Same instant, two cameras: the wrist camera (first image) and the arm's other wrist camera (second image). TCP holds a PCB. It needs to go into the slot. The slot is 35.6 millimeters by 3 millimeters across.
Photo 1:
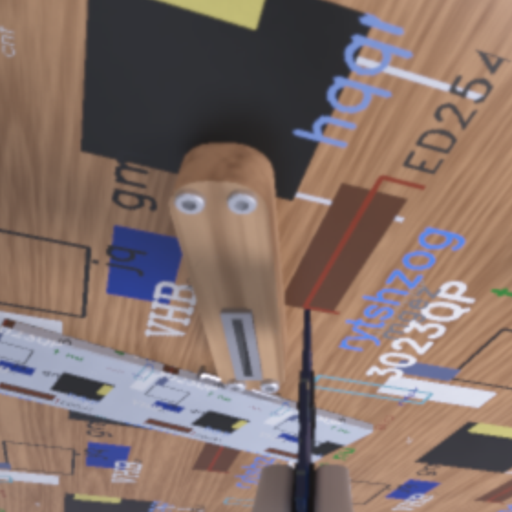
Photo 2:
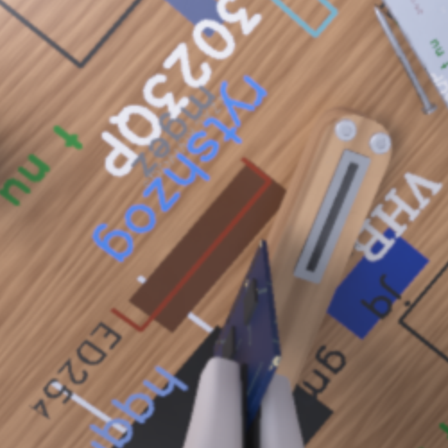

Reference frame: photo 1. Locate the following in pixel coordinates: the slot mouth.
(242, 349)

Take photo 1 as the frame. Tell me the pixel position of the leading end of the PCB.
(309, 350)

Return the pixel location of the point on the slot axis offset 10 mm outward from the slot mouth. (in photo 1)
(238, 383)

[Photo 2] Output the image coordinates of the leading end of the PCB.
(240, 293)

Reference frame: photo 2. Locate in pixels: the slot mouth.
(332, 217)

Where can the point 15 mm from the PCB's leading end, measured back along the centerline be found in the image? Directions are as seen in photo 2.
(241, 337)

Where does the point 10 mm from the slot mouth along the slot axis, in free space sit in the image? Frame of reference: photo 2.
(341, 233)

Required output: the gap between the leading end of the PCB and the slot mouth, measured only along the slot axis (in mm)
12.2

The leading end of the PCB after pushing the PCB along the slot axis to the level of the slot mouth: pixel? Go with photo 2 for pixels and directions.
(237, 268)

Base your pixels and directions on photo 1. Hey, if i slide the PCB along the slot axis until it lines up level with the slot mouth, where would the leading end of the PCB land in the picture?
(310, 307)

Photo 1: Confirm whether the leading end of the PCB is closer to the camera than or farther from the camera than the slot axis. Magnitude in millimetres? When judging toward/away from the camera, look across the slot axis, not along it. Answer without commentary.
26.0 mm closer

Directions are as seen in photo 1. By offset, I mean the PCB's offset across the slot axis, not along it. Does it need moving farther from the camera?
Yes.

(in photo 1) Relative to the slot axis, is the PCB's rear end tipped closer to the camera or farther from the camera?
closer

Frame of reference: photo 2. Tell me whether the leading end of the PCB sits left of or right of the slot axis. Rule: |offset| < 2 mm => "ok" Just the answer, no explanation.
left

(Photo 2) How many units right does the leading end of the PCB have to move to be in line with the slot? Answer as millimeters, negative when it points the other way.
31.3
